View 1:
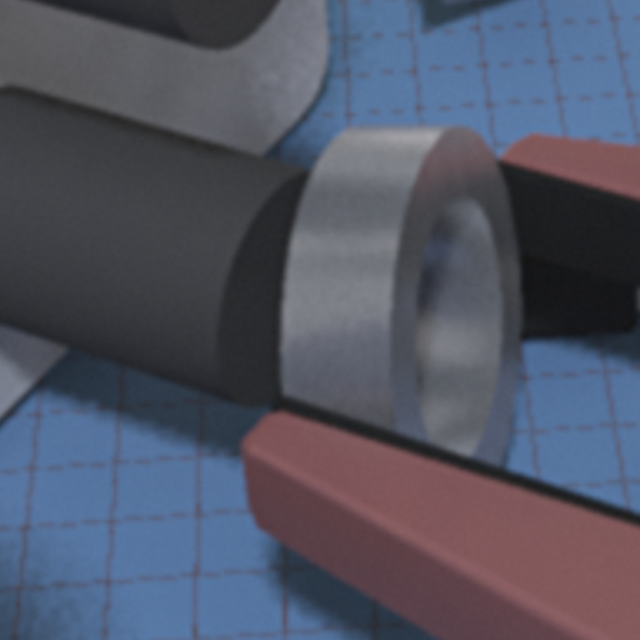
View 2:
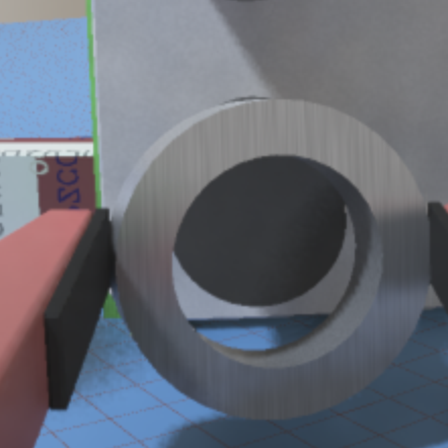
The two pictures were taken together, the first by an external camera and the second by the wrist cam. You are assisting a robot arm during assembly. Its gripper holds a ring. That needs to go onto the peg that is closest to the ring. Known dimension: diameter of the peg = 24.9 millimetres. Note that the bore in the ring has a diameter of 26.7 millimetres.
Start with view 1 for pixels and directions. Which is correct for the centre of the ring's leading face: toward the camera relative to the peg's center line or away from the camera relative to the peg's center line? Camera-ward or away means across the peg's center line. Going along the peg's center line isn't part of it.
away
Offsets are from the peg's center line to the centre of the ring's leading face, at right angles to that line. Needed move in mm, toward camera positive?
1 mm
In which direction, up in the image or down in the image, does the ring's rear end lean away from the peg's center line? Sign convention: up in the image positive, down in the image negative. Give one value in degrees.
15
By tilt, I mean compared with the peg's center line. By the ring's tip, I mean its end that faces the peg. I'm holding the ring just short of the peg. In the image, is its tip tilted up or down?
Down
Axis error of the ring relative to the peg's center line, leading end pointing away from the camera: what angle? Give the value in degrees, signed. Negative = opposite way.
-3
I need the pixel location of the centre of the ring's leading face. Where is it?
[357, 326]
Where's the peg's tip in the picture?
[284, 290]
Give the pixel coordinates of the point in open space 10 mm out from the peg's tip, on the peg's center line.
[370, 317]
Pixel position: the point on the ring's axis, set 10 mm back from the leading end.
[452, 329]
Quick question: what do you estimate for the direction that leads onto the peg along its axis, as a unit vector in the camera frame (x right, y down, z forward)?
[-0.88, -0.26, 0.39]
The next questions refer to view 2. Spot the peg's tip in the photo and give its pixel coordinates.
[257, 222]
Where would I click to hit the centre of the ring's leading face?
[259, 251]
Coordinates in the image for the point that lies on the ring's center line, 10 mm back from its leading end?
[278, 261]
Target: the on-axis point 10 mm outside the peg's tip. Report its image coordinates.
[258, 242]
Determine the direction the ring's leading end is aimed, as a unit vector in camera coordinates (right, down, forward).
[-0.21, 0.11, 0.97]
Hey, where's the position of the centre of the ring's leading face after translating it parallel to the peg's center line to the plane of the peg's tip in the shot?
[257, 234]
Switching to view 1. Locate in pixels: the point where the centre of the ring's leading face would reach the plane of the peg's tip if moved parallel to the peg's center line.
[285, 303]
